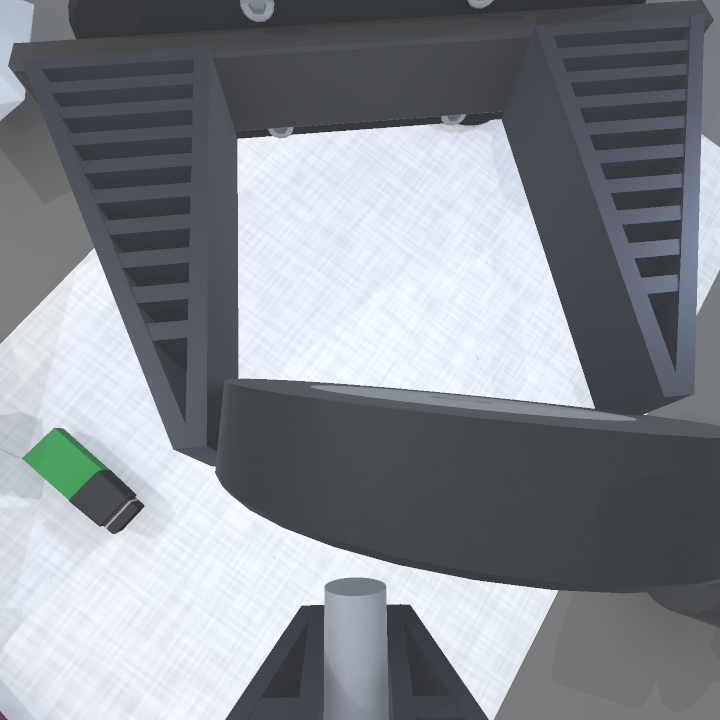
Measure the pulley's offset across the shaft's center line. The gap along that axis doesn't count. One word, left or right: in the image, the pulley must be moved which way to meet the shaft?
left
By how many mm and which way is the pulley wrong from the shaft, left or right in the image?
12.4 mm right
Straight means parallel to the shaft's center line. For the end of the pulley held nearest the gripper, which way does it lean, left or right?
right
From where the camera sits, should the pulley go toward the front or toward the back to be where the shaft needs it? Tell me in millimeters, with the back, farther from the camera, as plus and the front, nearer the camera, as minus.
+1.9 mm
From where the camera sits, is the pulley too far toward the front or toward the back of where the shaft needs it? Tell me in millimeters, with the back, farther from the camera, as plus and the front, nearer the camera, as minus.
-1.9 mm
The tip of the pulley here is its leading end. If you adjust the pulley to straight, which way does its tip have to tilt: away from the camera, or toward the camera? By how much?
Toward the camera, 9 degrees
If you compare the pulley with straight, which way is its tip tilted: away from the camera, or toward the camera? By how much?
Away from the camera, 9 degrees
